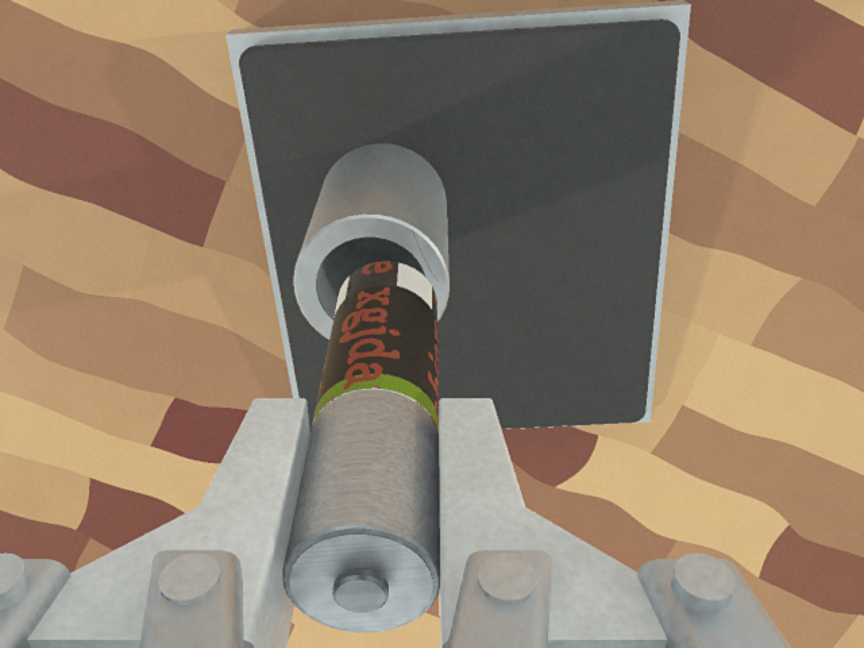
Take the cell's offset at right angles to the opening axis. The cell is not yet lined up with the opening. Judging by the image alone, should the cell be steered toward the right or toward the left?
Toward the left

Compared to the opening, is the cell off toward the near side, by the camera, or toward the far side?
Toward the near side, 2.1 mm.
